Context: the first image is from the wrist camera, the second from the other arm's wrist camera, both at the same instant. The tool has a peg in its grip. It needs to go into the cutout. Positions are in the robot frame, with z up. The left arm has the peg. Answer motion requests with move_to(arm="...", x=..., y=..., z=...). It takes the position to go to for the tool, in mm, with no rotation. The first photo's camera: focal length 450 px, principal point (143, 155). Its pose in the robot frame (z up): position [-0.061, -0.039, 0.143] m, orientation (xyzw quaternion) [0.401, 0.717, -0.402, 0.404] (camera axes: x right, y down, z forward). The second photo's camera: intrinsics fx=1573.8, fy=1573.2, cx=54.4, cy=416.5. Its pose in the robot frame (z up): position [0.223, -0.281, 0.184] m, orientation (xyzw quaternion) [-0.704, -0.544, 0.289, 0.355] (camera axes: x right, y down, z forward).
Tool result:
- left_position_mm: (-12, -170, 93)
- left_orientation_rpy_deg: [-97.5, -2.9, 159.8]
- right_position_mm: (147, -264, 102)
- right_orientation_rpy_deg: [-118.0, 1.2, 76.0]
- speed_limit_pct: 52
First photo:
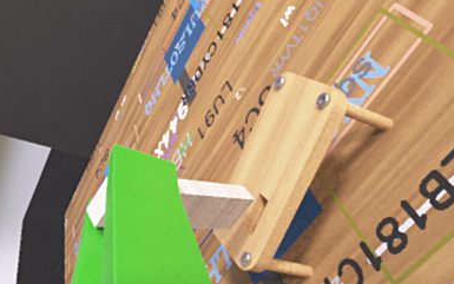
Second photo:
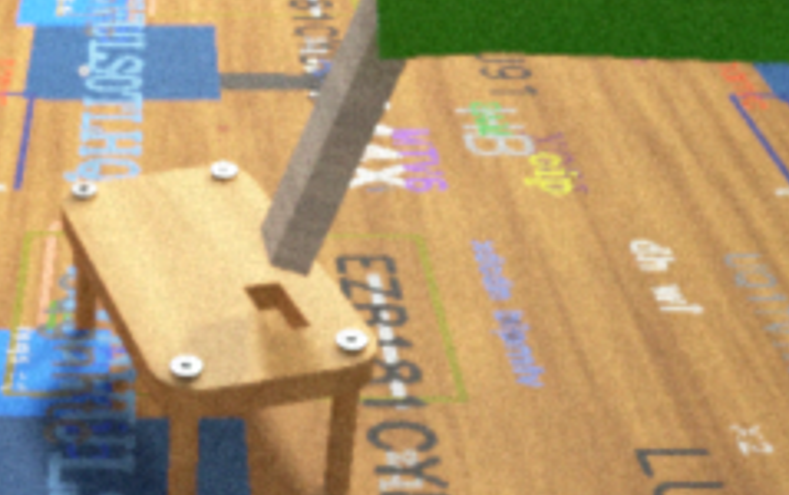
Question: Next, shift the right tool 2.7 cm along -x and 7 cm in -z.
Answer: move_to(arm="right", x=120, y=-264, z=32)
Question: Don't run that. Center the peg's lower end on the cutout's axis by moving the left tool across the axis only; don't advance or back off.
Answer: move_to(arm="left", x=-11, y=-171, z=93)
